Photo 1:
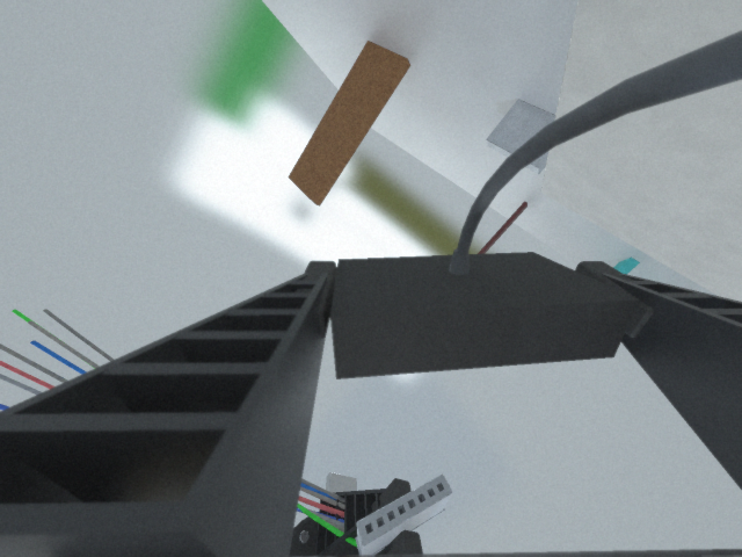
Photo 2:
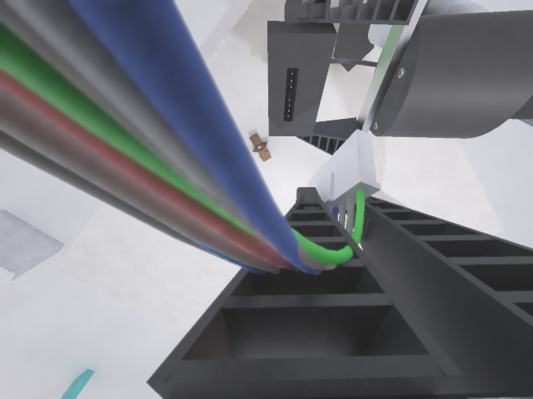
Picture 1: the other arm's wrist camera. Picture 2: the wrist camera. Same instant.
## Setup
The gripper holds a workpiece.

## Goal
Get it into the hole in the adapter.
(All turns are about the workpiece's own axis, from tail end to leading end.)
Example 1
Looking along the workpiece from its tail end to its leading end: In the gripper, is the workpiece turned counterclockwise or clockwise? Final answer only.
clockwise
